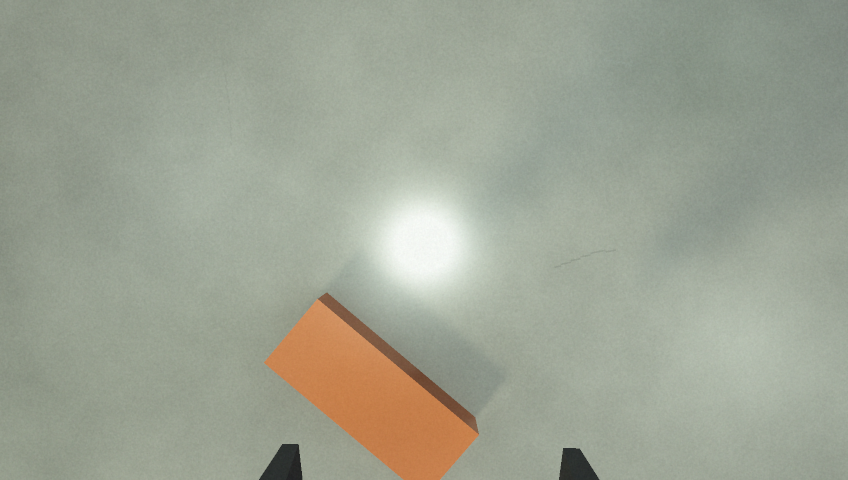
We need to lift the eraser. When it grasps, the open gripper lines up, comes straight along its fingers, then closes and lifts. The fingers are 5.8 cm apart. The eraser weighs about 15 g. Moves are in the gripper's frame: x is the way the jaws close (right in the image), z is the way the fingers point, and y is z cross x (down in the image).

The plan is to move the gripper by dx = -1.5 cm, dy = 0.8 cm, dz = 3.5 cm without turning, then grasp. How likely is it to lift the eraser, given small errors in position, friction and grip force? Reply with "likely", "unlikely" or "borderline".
borderline

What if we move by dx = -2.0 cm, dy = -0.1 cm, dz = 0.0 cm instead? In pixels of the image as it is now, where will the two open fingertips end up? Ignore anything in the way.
(211, 458) and (471, 462)

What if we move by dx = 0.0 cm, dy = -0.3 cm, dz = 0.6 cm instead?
(305, 436) and (555, 439)

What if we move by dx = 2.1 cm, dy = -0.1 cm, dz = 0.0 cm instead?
(393, 462) and (655, 466)
